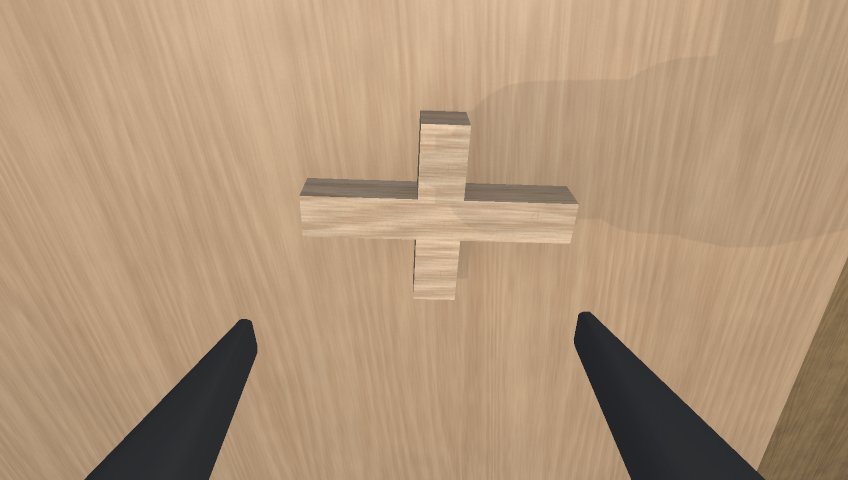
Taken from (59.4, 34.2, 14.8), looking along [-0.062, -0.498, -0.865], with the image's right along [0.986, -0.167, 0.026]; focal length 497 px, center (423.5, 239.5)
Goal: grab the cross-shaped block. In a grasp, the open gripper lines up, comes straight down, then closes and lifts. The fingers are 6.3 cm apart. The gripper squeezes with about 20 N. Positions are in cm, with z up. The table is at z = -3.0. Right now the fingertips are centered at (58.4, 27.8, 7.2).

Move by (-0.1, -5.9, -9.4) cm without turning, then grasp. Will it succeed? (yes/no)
yes
